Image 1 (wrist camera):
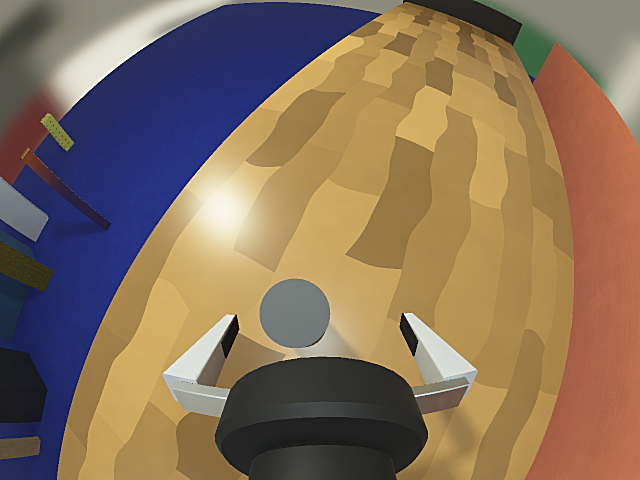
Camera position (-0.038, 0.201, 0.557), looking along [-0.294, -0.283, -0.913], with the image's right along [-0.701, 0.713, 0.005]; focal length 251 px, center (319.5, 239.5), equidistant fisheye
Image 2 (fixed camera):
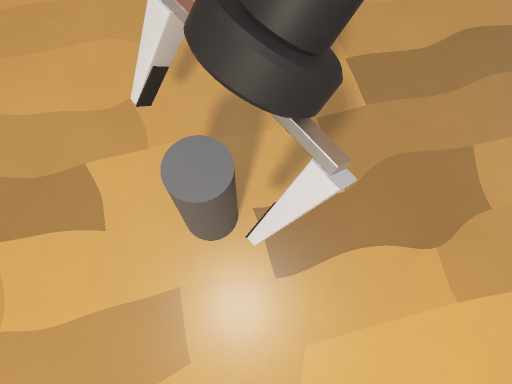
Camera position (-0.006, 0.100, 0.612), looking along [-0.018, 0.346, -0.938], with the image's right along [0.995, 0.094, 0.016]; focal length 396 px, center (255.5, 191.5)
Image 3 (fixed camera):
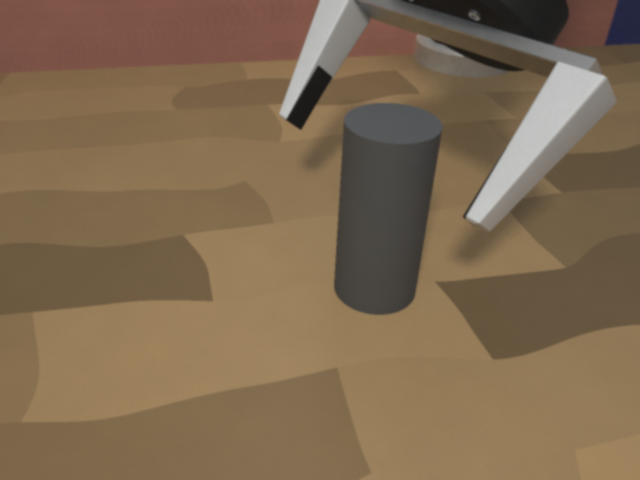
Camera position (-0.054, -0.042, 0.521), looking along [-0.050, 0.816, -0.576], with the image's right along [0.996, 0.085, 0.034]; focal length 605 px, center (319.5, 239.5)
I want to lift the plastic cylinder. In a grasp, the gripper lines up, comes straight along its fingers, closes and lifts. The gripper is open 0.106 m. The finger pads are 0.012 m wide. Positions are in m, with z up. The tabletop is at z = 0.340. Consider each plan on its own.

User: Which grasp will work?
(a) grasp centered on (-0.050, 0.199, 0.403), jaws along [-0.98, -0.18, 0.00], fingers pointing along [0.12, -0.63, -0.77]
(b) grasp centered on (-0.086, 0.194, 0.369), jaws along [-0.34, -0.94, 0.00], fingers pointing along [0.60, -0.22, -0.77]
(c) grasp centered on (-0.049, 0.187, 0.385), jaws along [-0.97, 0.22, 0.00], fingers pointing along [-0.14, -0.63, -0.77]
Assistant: (c)

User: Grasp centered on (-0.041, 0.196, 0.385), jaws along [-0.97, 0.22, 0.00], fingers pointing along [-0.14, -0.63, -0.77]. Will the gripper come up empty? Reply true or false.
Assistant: true

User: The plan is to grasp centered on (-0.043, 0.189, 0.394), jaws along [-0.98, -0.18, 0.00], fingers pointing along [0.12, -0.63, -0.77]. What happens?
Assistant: It's held firmly, and lifts cleanly.
